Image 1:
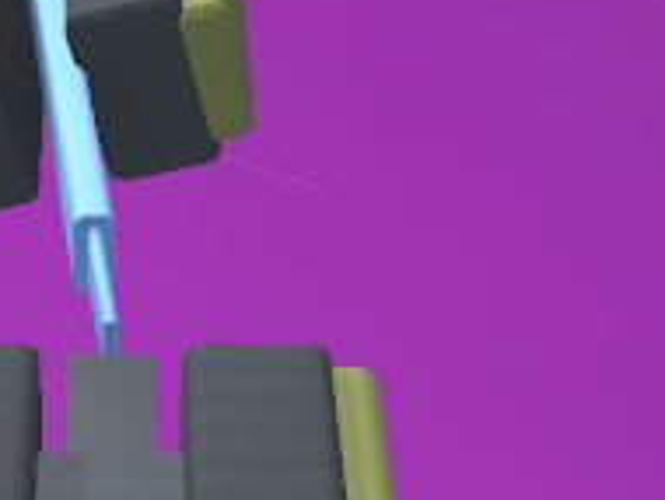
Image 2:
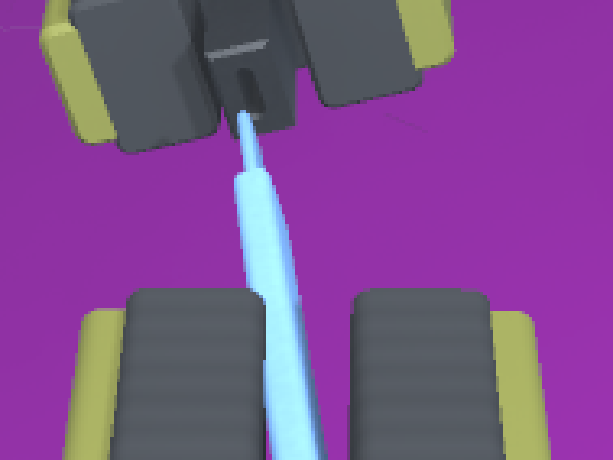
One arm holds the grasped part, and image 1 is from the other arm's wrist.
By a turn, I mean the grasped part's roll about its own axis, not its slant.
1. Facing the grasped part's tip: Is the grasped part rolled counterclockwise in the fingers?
No

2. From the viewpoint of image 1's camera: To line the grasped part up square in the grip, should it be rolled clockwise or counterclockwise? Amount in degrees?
Counterclockwise, 16°

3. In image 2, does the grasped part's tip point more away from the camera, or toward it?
Away

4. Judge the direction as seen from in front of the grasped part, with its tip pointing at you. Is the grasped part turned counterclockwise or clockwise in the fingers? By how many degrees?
Clockwise, 16°

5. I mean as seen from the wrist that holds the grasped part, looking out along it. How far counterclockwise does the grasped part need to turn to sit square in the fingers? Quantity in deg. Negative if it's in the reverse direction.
-16
